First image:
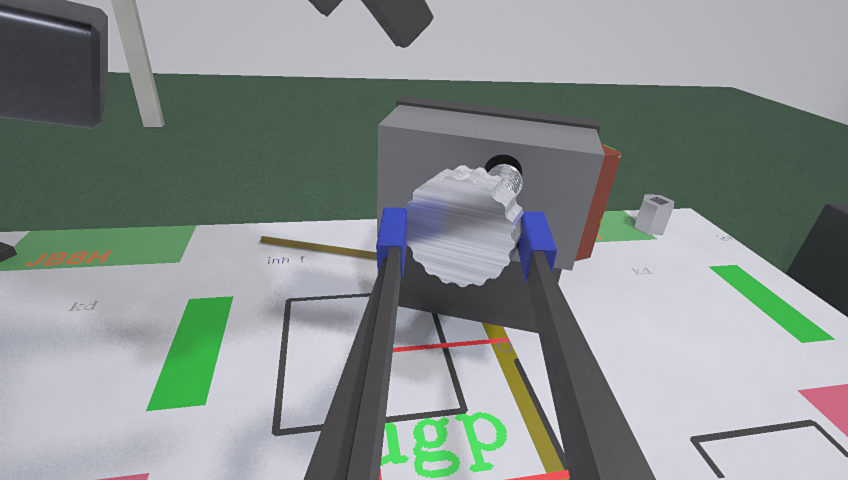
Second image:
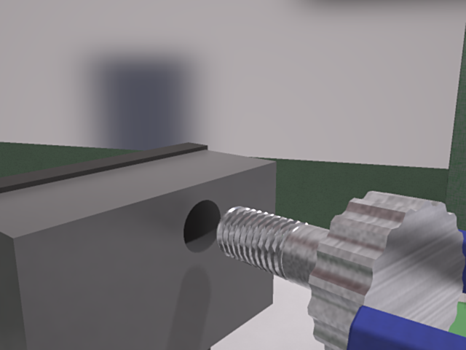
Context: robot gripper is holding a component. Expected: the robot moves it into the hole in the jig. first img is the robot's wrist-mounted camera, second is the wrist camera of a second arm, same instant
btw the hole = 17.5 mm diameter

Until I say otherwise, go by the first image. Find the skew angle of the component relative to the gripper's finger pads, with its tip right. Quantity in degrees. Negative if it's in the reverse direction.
23

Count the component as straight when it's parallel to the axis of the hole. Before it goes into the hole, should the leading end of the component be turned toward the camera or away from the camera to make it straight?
toward

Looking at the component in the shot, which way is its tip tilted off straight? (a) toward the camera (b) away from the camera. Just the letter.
b

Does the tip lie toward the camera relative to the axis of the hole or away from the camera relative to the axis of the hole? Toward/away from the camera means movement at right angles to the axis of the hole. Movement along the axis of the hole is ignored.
toward

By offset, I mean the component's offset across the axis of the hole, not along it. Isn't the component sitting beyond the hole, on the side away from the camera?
No

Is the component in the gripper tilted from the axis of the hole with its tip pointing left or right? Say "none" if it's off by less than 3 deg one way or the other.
right
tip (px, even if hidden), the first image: [505, 181]
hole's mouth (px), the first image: [502, 172]
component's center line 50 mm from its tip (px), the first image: [466, 222]
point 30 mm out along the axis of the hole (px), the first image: [497, 200]
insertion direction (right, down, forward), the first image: [0.22, -0.50, 0.84]
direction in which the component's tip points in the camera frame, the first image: [0.41, -0.38, 0.83]
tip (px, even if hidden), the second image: [235, 230]
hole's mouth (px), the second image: [202, 226]
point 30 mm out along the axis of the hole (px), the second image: [281, 250]
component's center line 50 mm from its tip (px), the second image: [376, 279]
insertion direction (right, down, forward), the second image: [-0.77, -0.16, 0.62]
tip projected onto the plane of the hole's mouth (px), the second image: [206, 222]
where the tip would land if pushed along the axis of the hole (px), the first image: [506, 171]
